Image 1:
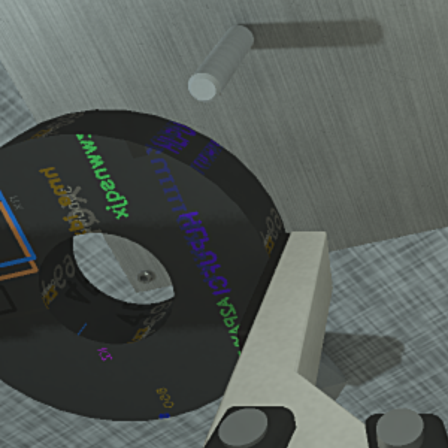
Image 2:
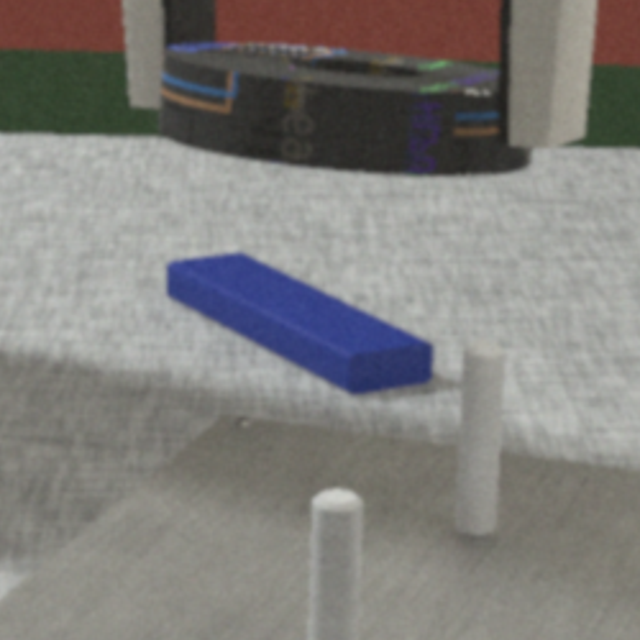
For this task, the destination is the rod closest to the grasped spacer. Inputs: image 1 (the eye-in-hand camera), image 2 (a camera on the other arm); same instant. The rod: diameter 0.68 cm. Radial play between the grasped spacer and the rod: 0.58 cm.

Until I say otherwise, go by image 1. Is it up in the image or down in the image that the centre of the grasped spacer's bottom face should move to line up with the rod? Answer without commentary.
up
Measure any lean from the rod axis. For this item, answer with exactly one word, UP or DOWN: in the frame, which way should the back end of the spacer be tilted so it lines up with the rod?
DOWN
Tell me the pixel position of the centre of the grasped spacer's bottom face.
[135, 253]
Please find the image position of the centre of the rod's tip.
[203, 89]
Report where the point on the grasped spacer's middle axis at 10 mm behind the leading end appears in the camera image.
[107, 289]
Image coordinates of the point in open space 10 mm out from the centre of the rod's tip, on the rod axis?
[188, 109]
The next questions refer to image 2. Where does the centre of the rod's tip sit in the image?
[337, 496]
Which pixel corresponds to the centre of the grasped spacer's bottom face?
[344, 146]
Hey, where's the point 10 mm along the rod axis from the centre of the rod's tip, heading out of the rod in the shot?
[340, 426]
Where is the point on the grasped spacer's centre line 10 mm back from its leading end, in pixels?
[351, 68]
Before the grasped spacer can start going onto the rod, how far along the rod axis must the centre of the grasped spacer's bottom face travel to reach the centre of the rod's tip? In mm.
49.6 mm
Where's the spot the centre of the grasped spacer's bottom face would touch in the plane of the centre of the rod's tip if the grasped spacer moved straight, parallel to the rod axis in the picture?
[333, 512]
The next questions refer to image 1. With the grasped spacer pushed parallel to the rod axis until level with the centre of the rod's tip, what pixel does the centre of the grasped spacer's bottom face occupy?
[221, 113]
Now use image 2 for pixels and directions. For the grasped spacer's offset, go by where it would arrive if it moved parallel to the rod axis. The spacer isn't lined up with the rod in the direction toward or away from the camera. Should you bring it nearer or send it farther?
Farther
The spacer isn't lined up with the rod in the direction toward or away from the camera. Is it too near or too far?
Too near
